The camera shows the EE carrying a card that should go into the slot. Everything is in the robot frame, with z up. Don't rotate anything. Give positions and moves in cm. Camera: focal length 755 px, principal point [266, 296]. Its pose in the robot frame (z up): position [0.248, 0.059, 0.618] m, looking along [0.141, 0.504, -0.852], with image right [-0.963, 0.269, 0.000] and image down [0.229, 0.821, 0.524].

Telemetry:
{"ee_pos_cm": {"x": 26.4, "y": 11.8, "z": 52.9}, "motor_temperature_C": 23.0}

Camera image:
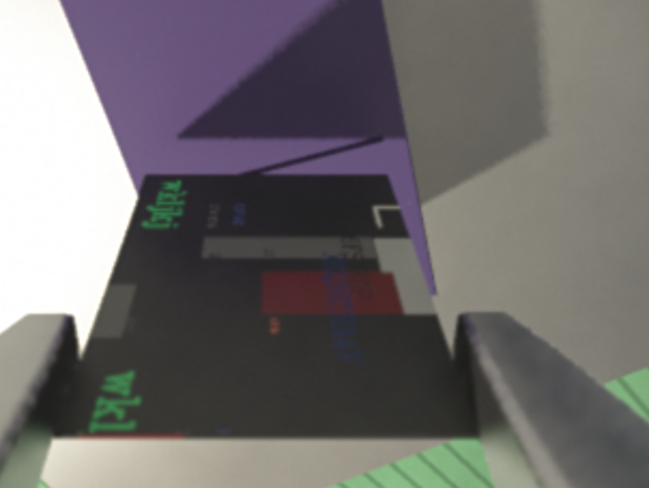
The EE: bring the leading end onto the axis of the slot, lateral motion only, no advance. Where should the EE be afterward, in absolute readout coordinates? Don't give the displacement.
{"x": 26.4, "y": 12.0, "z": 52.9}
